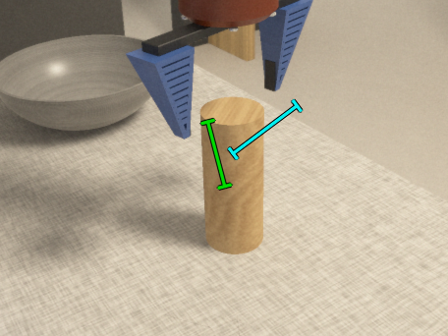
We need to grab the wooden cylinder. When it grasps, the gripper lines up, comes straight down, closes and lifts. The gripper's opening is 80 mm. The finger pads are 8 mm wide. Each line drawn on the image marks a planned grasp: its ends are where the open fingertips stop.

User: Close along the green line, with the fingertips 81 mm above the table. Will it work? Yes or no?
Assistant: No
